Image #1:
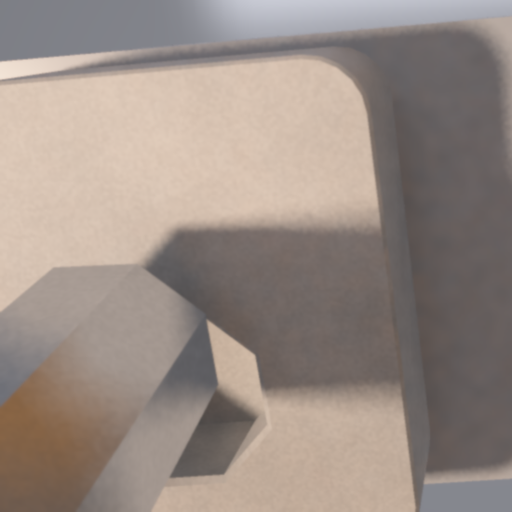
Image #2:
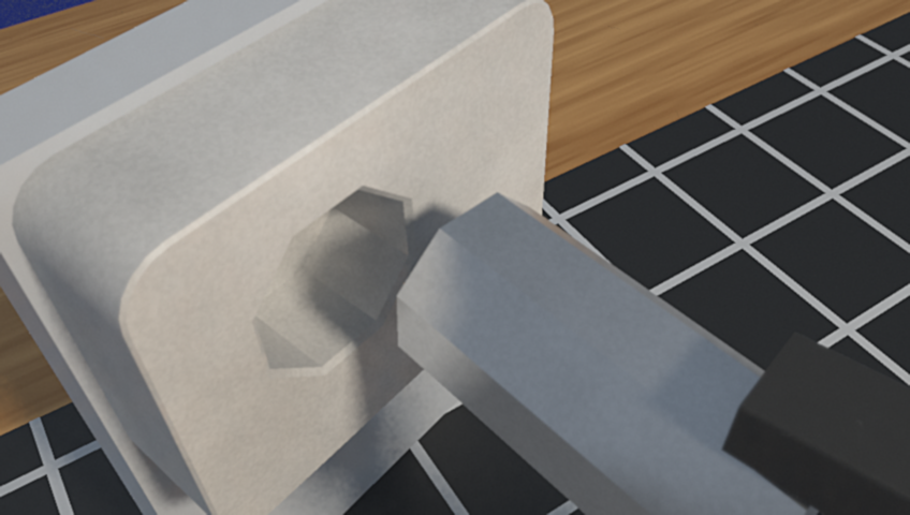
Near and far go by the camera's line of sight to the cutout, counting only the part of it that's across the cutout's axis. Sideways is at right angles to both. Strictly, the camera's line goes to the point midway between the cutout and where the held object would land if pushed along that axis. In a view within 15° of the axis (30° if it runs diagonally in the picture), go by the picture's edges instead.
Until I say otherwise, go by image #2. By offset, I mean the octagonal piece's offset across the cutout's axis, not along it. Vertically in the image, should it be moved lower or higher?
Lower

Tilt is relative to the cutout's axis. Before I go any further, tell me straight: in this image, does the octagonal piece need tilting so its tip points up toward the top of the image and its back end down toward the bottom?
No

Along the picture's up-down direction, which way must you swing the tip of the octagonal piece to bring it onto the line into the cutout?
Downward

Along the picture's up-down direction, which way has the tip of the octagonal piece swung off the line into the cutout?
Upward

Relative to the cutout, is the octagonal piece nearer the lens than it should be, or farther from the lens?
Farther
